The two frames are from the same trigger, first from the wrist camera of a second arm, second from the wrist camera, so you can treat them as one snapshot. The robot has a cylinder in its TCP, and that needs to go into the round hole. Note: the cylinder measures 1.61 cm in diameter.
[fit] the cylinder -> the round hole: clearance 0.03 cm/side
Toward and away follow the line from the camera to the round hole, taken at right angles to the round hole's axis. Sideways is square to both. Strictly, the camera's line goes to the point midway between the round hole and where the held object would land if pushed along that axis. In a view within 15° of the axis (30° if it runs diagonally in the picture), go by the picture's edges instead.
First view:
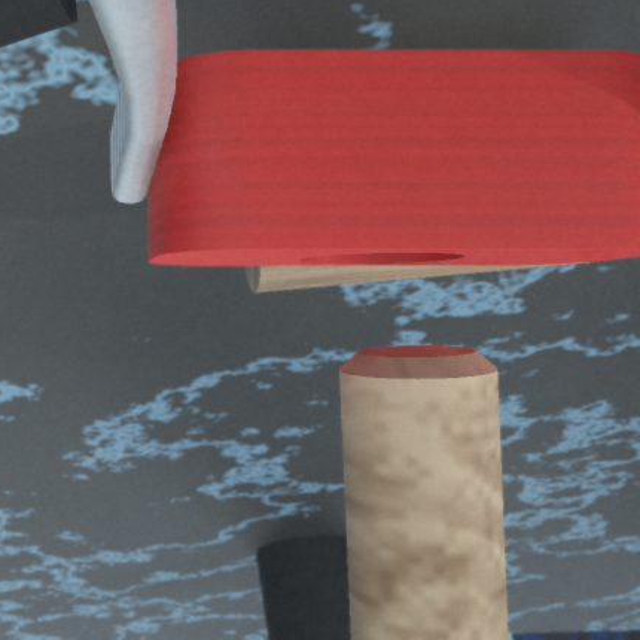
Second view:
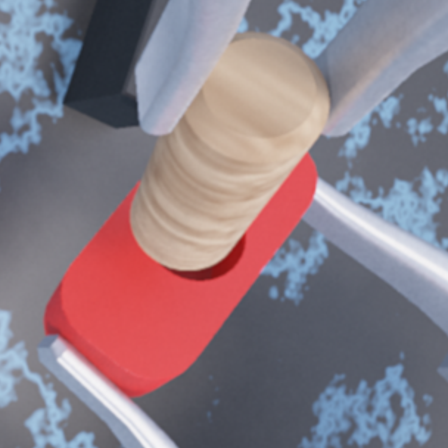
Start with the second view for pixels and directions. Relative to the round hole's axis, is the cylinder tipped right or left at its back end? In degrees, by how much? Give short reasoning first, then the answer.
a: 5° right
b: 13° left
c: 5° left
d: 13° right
Tip at (181, 222)
30 mm back along its center line: (226, 145)
If it were straight, that would be at (248, 147)
The difference has a component of 21.8 px left
At about 8.0 px/mm, that's 21.8 / 8.0 = 2.7 mm
Its back end leans asin(2.7 / 30) = 5° that way, so its tip points right
=> c
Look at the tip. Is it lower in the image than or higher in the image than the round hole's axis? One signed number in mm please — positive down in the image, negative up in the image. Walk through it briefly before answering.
Tip at (181, 222), round hole at (195, 231)
Gap along the axis ≈ 10.0 mm
Pushed straight in, it lands at (164, 242)
Its miss has a component of 10.7 px down in the image
Scale that way ≈ 5.9 px/mm
Offset = 10.7 / 5.9 = 1.8 mm
=> 1.8
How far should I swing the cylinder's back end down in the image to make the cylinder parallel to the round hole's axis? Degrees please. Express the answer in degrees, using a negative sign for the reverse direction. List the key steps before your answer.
Tip at (181, 222)
30 mm back along its center line: (226, 145)
If it were straight, that would be at (248, 147)
The difference has a component of 2.2 px up in the image
At about 7.5 px/mm, that's 2.2 / 7.5 = 0.3 mm
Its back end leans asin(0.3 / 30) = 1° that way, so its tip points down in the image
=> 1
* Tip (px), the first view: (415, 351)
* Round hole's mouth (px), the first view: (380, 258)
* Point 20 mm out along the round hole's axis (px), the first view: (384, 445)
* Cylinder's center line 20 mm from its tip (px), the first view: (423, 531)
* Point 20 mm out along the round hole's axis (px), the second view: (235, 189)
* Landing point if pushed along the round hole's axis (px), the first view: (413, 260)
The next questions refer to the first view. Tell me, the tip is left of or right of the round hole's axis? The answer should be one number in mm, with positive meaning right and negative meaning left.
3.4
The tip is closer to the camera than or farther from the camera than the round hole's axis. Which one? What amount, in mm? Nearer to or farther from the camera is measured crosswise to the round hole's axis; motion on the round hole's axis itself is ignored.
4.2 mm farther
